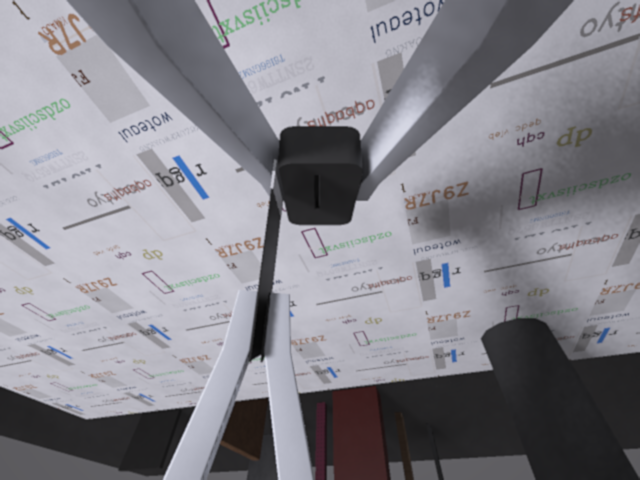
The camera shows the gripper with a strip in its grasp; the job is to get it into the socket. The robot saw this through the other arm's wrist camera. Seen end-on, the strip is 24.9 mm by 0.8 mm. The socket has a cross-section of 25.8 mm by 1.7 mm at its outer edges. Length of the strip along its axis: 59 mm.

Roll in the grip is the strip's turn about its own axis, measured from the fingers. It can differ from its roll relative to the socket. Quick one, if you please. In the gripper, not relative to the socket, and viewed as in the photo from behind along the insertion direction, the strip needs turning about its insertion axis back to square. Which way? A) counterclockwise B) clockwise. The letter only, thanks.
B

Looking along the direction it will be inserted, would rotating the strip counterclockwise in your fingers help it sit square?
No

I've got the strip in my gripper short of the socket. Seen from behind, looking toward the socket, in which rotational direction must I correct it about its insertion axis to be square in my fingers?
Clockwise

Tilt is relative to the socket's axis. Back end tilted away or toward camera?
away

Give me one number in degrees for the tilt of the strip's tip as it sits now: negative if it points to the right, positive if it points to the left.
-4°

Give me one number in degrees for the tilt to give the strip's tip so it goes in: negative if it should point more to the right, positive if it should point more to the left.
+4°

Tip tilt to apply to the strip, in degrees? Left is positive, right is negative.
+4°

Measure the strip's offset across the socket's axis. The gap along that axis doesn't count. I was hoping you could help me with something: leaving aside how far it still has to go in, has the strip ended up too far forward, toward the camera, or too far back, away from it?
forward

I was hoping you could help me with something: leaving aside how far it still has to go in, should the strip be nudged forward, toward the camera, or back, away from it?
back

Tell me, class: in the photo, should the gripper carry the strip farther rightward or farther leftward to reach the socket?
It should carry it farther rightward.

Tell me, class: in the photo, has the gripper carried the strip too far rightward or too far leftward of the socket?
It has carried it too far leftward.

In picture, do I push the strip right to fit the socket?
Yes
